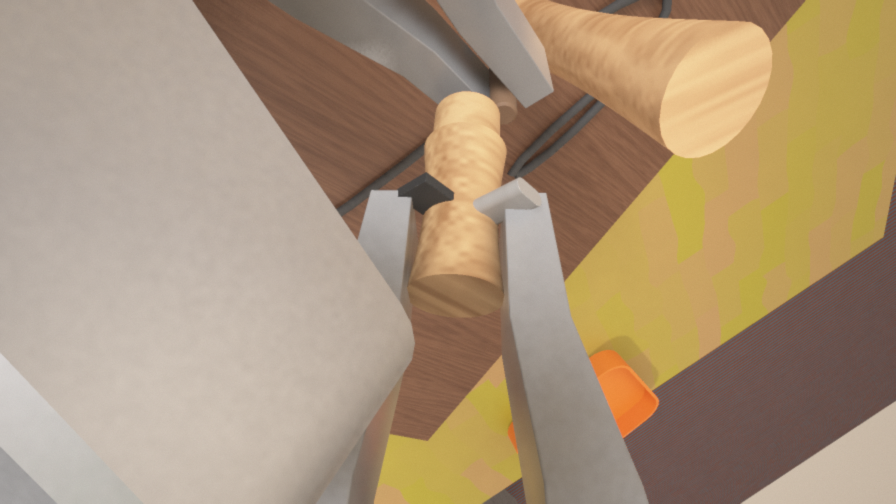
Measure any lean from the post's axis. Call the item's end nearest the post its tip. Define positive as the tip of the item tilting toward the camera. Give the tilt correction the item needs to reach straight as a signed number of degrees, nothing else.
-5
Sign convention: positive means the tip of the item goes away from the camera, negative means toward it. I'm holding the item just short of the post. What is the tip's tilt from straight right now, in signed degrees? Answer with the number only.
-5
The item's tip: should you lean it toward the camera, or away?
away
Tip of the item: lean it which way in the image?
Left
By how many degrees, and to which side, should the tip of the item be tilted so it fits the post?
2° to the left
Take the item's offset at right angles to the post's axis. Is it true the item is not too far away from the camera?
Yes
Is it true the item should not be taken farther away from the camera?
No
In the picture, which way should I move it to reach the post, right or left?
right
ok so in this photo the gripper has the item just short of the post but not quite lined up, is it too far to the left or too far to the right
too far to the left
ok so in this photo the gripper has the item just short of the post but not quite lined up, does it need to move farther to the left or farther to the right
farther to the right
